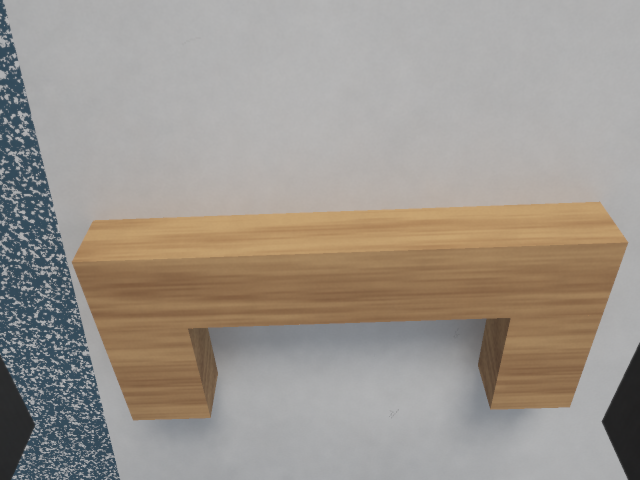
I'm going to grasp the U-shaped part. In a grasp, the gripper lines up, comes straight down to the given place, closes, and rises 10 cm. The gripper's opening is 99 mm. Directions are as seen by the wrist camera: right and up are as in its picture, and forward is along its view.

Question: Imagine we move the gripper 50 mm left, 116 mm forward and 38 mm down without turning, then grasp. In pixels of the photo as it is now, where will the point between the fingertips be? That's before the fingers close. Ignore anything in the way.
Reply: [182, 408]

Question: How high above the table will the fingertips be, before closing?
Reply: 5 mm

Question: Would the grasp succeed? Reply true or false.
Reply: false

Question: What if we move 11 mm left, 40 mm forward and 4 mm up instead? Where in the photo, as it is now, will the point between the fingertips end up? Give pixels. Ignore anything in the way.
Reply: [270, 324]

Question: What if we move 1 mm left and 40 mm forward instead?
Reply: [315, 340]

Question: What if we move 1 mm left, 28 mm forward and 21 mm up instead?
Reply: [314, 251]

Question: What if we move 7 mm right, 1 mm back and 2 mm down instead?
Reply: [364, 395]

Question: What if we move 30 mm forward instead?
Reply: [317, 348]
